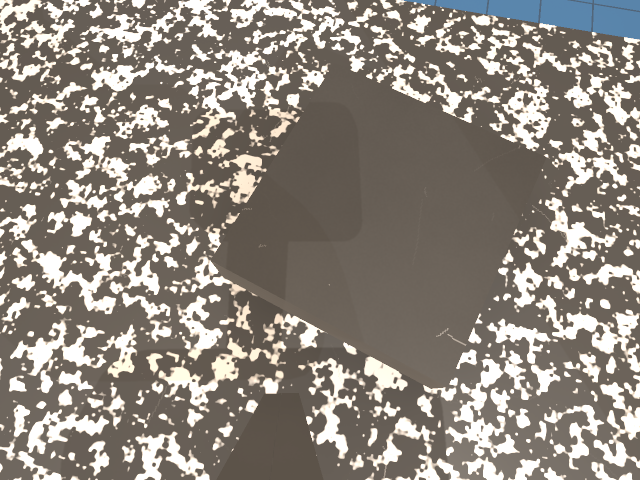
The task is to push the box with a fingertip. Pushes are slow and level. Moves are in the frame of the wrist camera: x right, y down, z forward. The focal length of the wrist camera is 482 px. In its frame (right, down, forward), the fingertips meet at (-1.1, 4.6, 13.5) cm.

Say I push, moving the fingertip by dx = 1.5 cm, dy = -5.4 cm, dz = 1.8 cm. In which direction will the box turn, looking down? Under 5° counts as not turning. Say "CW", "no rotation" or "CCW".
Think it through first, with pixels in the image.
The push goes from (282, 403) to (334, 213).
In the image, it goes mostly up.
The center of mass is at (380, 218). Projected to the push's height, it's at (382, 212).
The push's line passes left of the center of mass.
Pushing up, left of the center of mass, turns it clockwise.
Answer: CW

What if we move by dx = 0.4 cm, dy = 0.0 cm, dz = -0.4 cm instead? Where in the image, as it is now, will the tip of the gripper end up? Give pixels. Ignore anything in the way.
(295, 407)

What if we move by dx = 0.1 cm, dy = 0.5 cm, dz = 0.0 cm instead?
(285, 421)

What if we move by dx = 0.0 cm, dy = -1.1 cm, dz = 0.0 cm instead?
(282, 364)
